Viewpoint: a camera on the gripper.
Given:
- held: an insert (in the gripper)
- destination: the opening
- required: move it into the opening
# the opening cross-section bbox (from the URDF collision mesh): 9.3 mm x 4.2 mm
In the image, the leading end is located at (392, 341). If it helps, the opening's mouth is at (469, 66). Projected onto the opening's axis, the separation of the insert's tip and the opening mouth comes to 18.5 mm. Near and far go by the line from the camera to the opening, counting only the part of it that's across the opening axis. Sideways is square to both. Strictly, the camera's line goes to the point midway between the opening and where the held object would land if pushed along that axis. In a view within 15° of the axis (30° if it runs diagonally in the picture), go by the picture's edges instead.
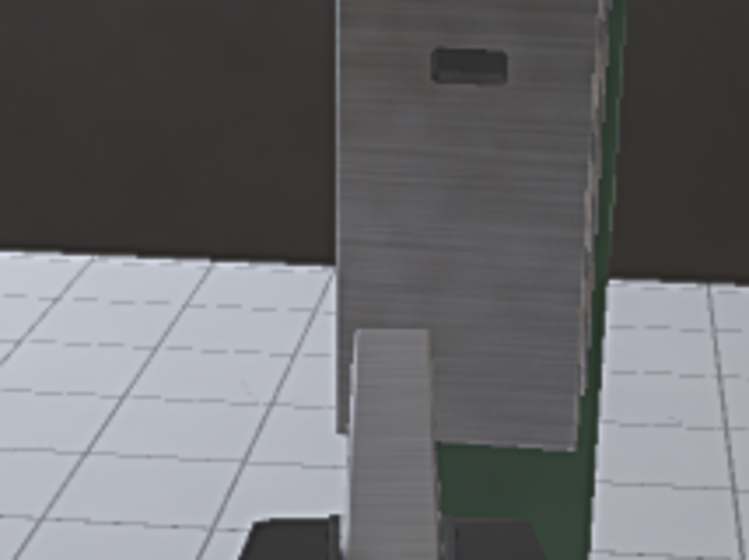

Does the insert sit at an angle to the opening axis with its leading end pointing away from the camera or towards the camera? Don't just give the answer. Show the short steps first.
Leading end at (392, 341)
50 mm back along its center line: (392, 509)
If it were straight, that would be at (313, 512)
The difference has a component of 35.6 px towards the camera
At about 9.56 px/mm, that's 35.6 / 9.56 = 3.7 mm
Its tail end leans asin(3.7 / 50) = 4° that way, so its leading end points away from the camera
So: away
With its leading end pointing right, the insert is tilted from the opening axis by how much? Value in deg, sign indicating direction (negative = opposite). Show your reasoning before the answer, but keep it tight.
Leading end at (392, 341)
50 mm back along its center line: (392, 509)
If it were straight, that would be at (313, 512)
The difference has a component of 68.0 px right
At about 10.61 px/mm, that's 68.0 / 10.61 = 6.4 mm
Its tail end leans asin(6.4 / 50) = 7° that way, so its leading end points left
So: -7
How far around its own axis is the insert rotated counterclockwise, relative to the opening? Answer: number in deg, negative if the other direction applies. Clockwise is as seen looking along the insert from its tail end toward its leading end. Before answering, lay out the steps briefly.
Across its leading end, its midline runs from (359, 341) to (424, 341)
Matched to the opening, that would run from (359, 341) to (424, 342)
So it's rolled about 1° counterclockwise
So: 1
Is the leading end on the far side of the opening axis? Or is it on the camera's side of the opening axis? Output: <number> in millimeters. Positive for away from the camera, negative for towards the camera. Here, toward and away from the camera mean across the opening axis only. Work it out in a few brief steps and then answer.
Leading end at (392, 341), opening at (469, 66)
Gap along the axis ≈ 18.5 mm
Pushed straight in, it lands at (413, 294)
Its miss has a component of 227.5 px away from the camera
Scale that way ≈ 7.96 px/mm
Offset = 227.5 / 7.96 = 28.6 mm
So: 28.6
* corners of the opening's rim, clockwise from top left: (430, 47), (508, 50), (507, 86), (430, 82)
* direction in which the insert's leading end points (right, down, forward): [0.00, -0.42, 0.91]
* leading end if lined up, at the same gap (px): (450, 99)
